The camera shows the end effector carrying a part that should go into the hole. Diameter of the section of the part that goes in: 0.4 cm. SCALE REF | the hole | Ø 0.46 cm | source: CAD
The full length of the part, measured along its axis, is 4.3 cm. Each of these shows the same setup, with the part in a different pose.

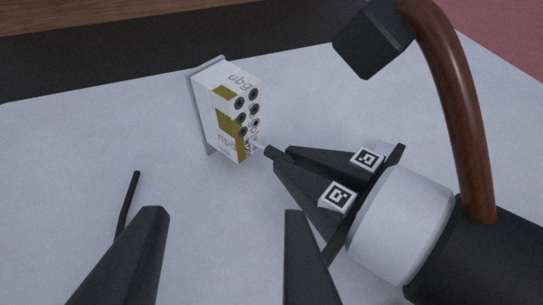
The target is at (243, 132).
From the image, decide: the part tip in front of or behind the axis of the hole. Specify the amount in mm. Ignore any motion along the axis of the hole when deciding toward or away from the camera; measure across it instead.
1.4 mm in front

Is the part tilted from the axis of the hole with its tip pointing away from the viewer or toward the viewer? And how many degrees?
3° toward

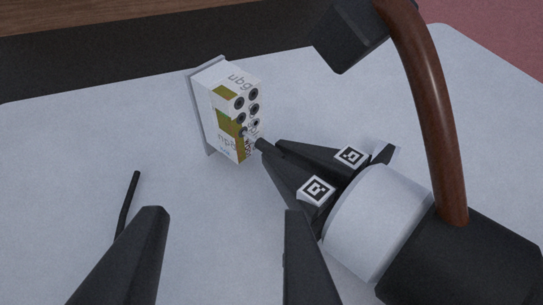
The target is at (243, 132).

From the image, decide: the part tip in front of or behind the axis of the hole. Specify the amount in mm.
0.0 mm

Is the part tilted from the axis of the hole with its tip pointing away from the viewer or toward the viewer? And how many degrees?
0°

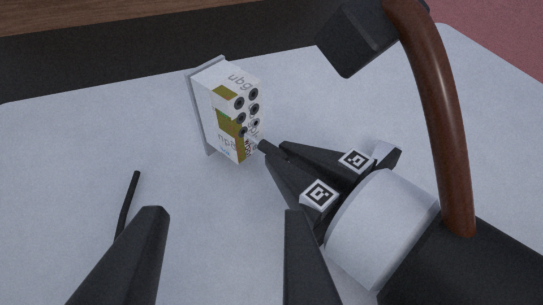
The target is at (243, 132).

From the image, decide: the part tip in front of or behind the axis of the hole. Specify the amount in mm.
1.7 mm in front

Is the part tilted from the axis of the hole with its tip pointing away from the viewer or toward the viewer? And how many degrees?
0°

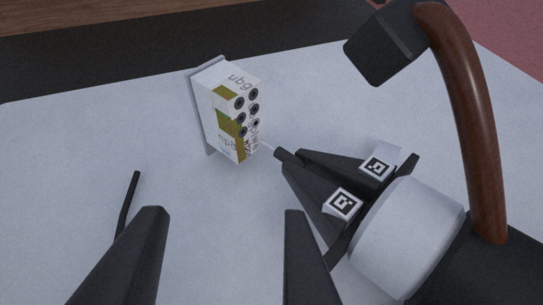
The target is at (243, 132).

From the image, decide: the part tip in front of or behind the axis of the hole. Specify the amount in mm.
2.1 mm behind

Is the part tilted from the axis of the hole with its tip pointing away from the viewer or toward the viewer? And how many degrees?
2° toward

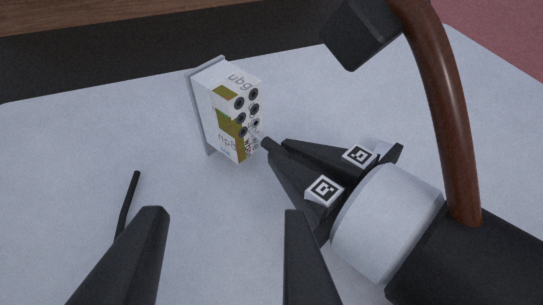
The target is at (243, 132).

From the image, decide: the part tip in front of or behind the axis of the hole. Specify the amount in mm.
0.6 mm behind

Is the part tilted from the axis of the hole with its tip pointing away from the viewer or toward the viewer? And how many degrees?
2° away

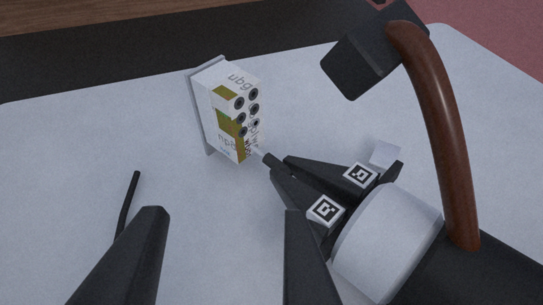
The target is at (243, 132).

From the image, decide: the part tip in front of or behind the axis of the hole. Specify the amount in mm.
4.9 mm behind

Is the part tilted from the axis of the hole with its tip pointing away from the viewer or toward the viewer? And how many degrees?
2° toward

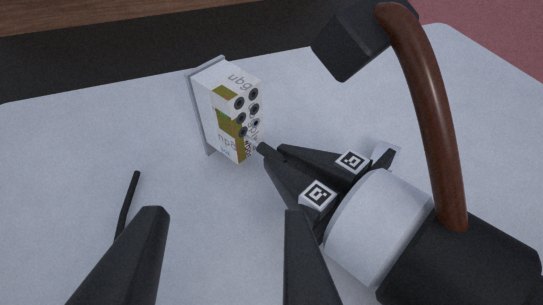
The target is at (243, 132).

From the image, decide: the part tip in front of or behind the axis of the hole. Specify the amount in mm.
3.6 mm behind

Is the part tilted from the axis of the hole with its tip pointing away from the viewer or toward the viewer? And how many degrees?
0°

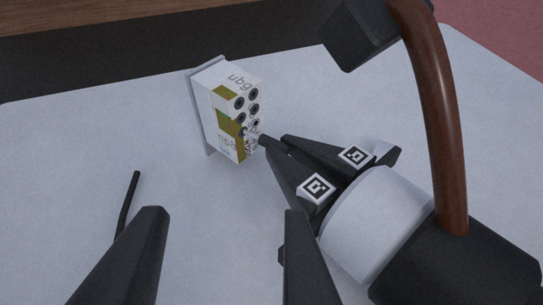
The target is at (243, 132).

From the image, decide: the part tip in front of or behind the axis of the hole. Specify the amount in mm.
1.2 mm in front

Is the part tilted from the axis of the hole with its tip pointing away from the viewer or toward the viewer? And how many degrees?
1° toward
